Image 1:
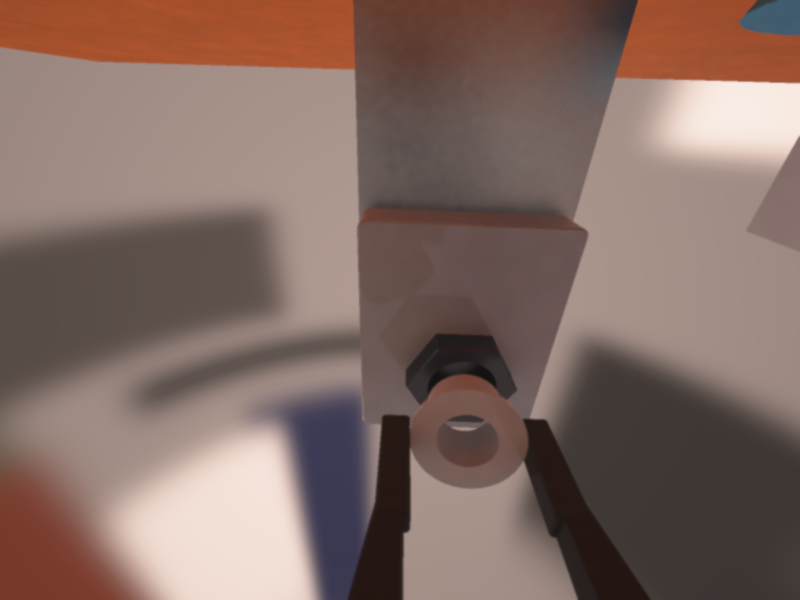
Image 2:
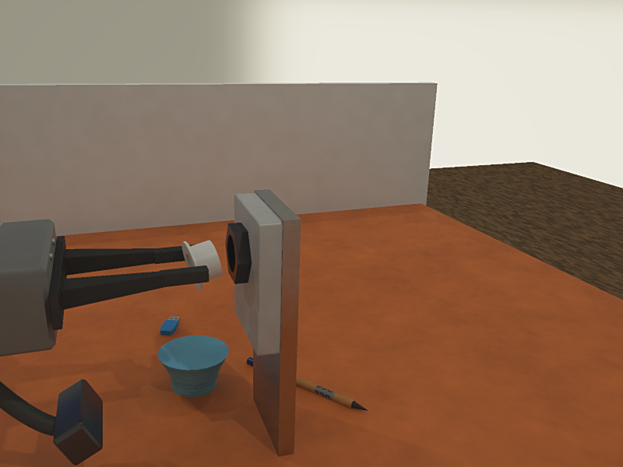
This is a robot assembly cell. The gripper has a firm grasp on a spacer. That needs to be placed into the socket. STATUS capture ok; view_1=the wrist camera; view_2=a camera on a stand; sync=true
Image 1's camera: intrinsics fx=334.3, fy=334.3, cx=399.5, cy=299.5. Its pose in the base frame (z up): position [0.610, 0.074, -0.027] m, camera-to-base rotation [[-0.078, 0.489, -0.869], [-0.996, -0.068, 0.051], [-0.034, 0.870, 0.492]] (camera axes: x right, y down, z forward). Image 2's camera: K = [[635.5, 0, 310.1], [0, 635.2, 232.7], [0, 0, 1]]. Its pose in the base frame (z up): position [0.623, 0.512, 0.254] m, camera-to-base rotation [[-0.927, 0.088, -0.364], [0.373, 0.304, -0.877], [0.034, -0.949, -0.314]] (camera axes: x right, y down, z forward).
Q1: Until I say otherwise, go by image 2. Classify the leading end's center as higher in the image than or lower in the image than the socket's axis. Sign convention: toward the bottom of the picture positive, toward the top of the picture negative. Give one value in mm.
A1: 2.6
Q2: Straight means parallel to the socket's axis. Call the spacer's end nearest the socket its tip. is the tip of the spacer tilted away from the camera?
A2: yes
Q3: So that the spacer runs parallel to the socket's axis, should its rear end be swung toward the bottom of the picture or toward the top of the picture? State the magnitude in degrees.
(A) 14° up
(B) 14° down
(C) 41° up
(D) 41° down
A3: A
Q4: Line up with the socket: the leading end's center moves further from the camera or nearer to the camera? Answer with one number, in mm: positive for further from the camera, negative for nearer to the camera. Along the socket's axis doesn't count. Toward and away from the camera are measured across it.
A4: 0.3
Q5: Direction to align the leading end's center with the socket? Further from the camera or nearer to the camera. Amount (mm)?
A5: further, 0.3 mm
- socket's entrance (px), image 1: (461, 388)
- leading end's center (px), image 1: (464, 407)
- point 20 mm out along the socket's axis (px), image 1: (469, 426)
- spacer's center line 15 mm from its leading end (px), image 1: (466, 432)
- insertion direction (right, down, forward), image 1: [0.02, -0.49, 0.87]
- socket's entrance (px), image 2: (231, 253)
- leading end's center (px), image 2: (215, 258)
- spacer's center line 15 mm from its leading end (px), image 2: (197, 264)
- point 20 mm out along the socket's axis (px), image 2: (205, 255)
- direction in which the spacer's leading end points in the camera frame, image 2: [0.89, -0.31, 0.34]
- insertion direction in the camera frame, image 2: [0.95, -0.07, 0.31]
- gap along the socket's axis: 13.1 mm
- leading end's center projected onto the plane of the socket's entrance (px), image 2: (231, 256)
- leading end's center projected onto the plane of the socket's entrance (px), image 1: (459, 384)
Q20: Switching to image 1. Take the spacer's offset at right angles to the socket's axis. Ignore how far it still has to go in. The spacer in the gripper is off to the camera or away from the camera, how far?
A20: To the camera, 2.6 mm.
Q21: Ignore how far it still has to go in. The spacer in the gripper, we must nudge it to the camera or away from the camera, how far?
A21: Away from the camera, 2.6 mm.
